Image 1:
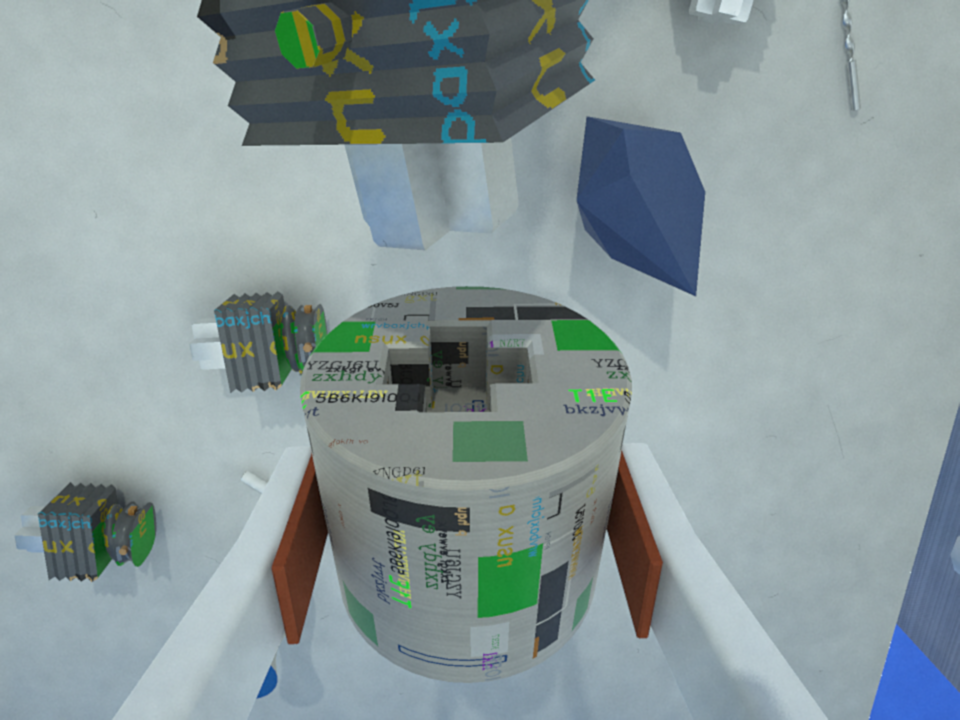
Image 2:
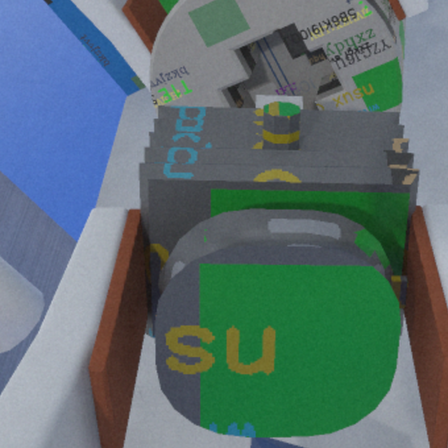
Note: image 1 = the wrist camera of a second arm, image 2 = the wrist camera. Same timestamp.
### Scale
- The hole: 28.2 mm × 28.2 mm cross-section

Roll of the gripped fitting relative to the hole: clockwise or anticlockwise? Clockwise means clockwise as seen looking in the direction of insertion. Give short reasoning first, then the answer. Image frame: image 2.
Across its tip, its midline runs from [220, 147] to [333, 149]
Matched to the hole, that would run from [227, 171] to [328, 124]
So it's rolled about 29° clockwise
=> clockwise
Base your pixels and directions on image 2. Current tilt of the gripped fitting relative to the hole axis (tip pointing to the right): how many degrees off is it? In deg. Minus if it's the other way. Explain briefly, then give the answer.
Tip at [277, 148]
50 mm back along its center line: [278, 283]
If it were straight, that would be at [229, 288]
The difference has a component of 44.2 px to the right
At about 6.23 px/mm, that's 44.2 / 6.23 = 7.1 mm
Its back end leans asin(7.1 / 50) = 8° that way, so its tip points to the left
=> -8
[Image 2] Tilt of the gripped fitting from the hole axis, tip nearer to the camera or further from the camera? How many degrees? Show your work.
Tip at [277, 148]
50 mm back along its center line: [278, 283]
If it were straight, that would be at [229, 288]
The difference has a component of 18.2 px nearer to the camera
At about 5.07 px/mm, that's 18.2 / 5.07 = 3.6 mm
Its back end leans asin(3.6 / 50) = 4° that way, so its tip points further from the camera
=> 4 deg further
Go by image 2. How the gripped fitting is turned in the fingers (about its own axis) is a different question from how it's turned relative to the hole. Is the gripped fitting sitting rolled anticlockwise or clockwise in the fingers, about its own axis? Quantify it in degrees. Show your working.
Across its tip, its midline runs from [220, 147] to [333, 149]
Square in the fingers, that would run from [220, 148] to [333, 148]
So it's rolled about 2° clockwise
=> 2 deg clockwise
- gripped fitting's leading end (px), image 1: [440, 219]
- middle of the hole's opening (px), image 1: [457, 361]
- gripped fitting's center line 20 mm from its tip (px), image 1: [417, 96]
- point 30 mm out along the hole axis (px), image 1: [455, 216]
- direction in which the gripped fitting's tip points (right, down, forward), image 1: [0.15, 0.83, 0.54]
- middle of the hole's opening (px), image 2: [281, 91]
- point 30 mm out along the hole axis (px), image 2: [260, 146]
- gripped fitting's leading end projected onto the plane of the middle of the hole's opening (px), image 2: [295, 96]
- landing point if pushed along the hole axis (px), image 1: [445, 353]
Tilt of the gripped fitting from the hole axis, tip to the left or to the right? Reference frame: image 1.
right
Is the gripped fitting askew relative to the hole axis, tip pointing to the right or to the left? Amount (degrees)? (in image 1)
9 deg right
